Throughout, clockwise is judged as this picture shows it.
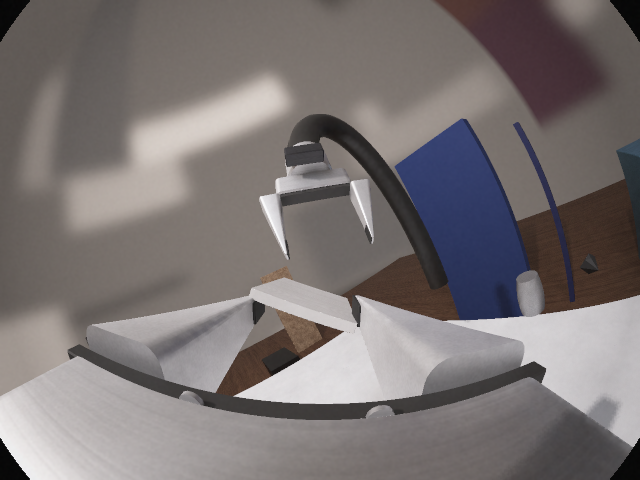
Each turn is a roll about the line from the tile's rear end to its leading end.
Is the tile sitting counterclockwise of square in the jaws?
No
